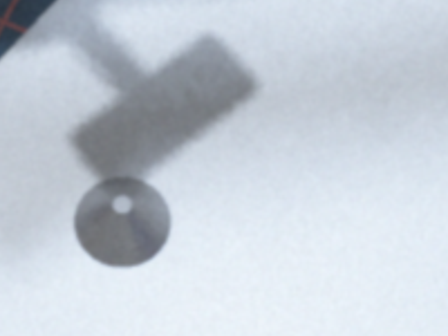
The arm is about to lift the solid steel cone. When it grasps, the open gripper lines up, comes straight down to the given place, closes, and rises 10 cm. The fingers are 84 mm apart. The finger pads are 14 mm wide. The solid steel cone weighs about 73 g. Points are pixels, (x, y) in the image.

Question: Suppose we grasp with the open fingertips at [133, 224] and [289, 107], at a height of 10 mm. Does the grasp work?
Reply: No.
